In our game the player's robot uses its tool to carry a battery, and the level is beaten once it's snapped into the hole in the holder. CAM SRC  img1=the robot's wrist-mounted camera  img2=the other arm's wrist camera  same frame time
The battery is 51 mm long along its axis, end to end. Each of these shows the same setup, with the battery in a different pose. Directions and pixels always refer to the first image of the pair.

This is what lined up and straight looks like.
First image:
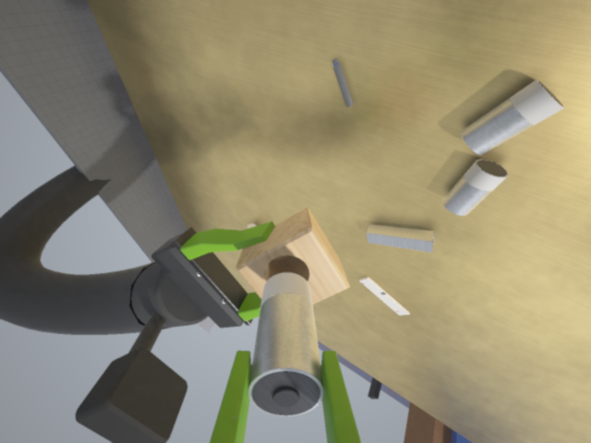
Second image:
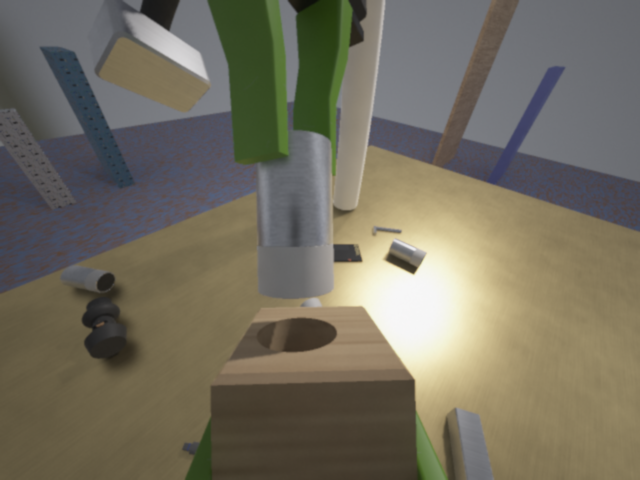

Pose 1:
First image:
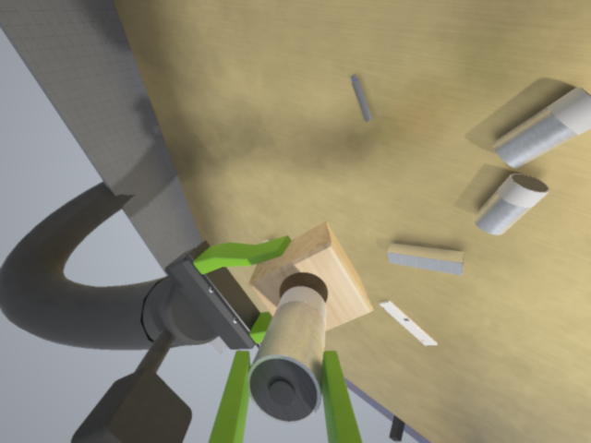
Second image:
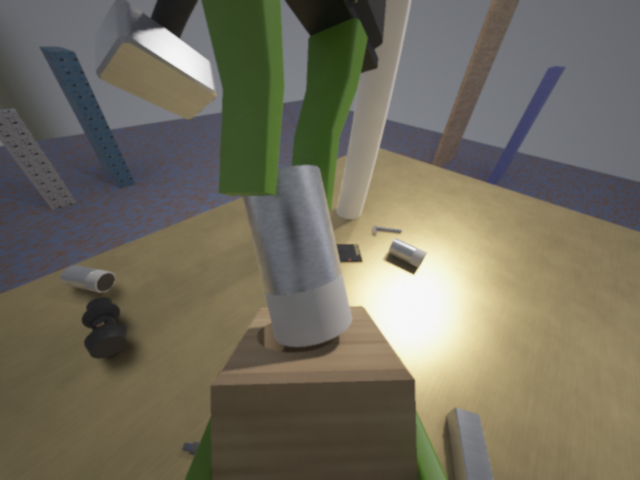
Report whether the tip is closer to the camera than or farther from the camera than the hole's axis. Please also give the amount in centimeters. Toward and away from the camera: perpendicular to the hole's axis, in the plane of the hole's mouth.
0.68 cm farther
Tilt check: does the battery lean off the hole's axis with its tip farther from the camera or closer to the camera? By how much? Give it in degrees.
9° farther
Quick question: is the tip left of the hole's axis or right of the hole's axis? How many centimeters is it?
0.04 cm left
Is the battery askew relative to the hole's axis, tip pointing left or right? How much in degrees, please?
7° right
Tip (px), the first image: (302, 308)
